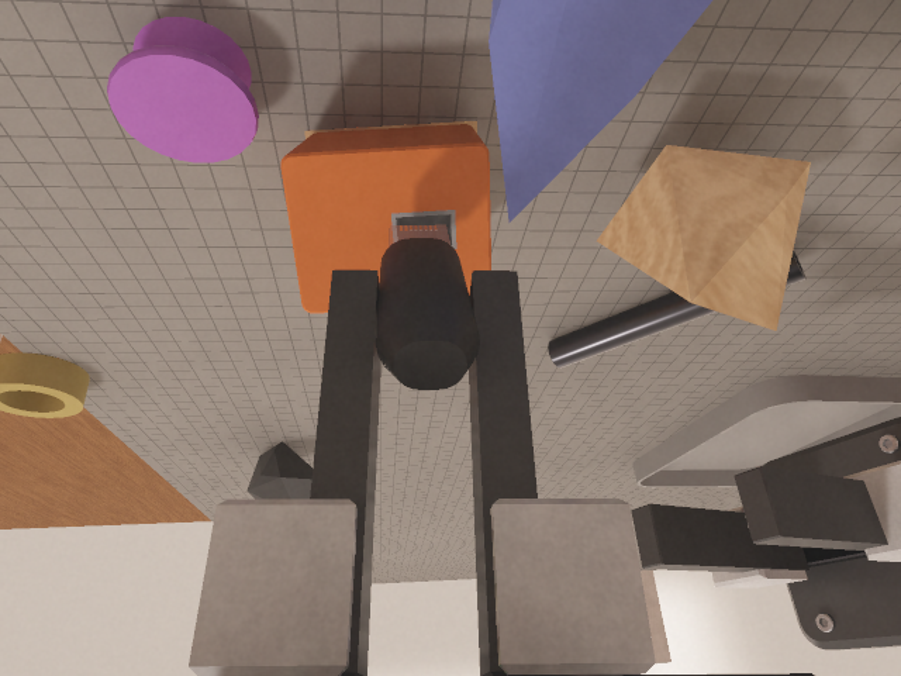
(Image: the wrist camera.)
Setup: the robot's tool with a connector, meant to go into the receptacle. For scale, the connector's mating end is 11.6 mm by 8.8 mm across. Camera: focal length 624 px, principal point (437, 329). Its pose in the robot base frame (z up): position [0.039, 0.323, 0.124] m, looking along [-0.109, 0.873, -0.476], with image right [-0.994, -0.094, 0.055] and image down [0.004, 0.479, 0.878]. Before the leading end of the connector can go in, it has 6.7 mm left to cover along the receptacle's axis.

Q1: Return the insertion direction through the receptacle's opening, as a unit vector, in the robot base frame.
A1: [-0.07, 0.60, -0.79]

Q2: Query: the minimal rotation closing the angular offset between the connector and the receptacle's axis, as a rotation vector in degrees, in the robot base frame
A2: [3, 2, 1]

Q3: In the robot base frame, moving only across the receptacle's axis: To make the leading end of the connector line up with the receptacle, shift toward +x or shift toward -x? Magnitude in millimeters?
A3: 1.4 mm -x

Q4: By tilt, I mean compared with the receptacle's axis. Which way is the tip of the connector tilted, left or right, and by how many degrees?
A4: Left, 1.8 degrees

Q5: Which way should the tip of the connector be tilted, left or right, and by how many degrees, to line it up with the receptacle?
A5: Right, 1.8 degrees

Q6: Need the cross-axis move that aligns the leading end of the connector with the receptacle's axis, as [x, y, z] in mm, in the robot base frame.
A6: [-1.4, -0.1, 0.1]

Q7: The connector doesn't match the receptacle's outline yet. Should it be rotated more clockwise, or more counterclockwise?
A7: It should be rotated more counterclockwise.

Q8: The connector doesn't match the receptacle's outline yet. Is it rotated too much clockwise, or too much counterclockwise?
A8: It's rotated too much clockwise.

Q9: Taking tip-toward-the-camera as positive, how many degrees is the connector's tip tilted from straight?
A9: 3.0 degrees

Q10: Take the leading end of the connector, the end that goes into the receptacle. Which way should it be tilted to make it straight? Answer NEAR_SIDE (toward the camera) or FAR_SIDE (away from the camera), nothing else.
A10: FAR_SIDE

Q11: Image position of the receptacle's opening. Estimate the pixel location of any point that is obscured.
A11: (424, 231)

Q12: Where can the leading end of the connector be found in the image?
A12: (417, 240)

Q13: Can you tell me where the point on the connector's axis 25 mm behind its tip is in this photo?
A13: (422, 287)

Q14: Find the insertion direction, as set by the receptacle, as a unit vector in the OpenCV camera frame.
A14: [-0.03, -0.41, 0.91]

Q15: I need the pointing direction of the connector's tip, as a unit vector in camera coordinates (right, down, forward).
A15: [-0.06, -0.45, 0.89]

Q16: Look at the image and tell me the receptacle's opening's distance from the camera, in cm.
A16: 13.8 cm

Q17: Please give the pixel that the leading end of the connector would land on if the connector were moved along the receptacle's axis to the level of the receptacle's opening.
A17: (417, 231)

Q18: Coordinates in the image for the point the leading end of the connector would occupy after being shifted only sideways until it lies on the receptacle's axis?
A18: (424, 240)

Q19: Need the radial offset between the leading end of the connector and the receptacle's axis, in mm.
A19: 1.4
